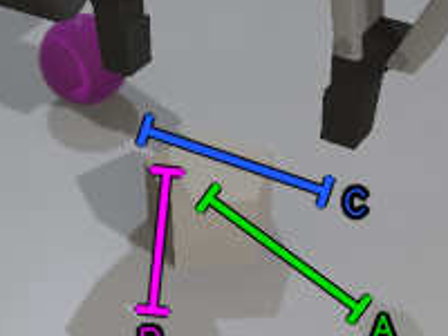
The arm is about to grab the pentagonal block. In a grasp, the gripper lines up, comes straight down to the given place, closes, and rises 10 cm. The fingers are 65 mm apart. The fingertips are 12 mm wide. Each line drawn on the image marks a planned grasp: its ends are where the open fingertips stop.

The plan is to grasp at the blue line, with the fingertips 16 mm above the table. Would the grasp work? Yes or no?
Yes
